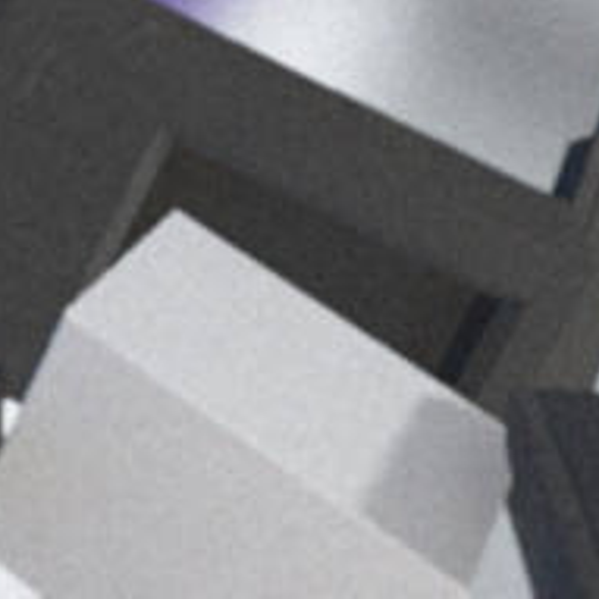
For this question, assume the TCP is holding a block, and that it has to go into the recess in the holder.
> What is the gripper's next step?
Swing the block's rear end 17° to the right, pivoting on its leading end. Shift the block 1.3 mm to the left and 2.3 mm away from the viewer. Then push it straight in.

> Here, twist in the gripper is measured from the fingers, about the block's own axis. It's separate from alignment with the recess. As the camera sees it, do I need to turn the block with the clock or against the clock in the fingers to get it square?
against

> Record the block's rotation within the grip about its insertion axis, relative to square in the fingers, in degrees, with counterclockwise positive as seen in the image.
-24°

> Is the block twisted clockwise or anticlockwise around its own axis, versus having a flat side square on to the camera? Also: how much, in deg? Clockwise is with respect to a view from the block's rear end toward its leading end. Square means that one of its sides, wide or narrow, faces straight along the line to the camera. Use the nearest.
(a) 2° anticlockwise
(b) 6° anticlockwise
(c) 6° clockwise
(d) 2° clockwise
b

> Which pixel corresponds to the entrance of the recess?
[284, 328]

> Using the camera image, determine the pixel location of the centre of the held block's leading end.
[292, 422]

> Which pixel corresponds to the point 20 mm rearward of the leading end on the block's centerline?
[213, 540]

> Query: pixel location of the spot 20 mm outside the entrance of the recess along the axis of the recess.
[277, 434]

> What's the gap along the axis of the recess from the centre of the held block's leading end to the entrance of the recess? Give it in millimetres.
21.9 mm

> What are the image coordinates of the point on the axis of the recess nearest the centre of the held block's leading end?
[276, 445]

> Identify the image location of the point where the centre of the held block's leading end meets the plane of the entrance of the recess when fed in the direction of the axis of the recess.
[298, 308]

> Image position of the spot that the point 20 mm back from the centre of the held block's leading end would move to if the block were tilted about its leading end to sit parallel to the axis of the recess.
[285, 559]
